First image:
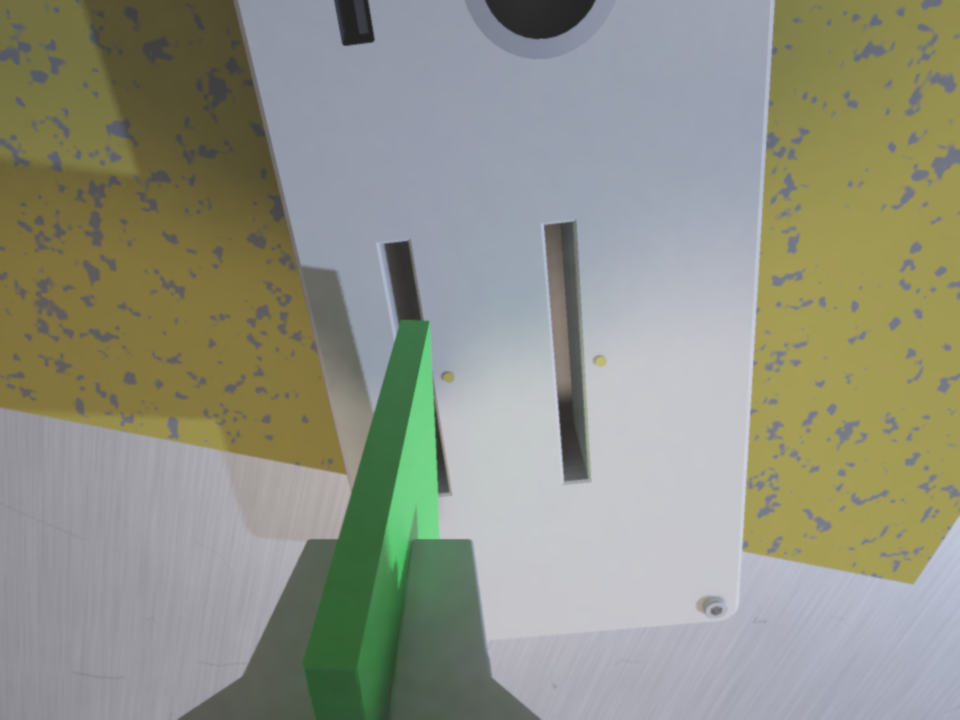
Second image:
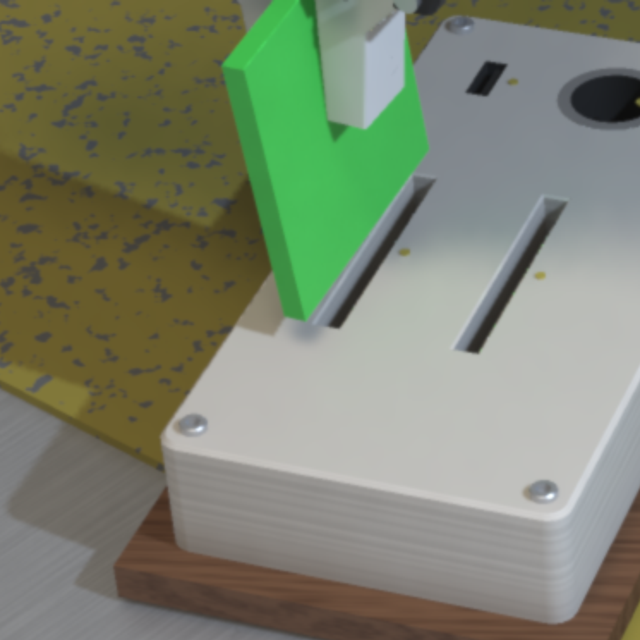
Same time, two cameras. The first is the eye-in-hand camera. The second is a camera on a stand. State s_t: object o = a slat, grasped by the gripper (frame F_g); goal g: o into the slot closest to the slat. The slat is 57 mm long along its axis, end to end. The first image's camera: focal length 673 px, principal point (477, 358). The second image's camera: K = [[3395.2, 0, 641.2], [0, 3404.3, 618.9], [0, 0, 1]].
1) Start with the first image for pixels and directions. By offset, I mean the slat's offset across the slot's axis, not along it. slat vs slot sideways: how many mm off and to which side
2.8 mm, right
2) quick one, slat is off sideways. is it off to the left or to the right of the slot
to the right
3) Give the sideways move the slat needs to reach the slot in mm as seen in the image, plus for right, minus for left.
-2.8 mm
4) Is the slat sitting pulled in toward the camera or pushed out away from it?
Pushed out away from the camera, 7.8 mm.
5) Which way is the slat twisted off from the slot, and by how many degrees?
Clockwise, 7°
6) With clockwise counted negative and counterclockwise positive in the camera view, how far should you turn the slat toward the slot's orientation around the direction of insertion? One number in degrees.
+7°
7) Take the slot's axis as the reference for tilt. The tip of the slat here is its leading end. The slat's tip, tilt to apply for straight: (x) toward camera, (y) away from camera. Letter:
y
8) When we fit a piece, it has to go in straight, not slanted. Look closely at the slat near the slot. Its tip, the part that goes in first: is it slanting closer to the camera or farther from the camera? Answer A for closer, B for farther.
A
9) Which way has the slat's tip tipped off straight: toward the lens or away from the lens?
Toward the lens, by 8°.
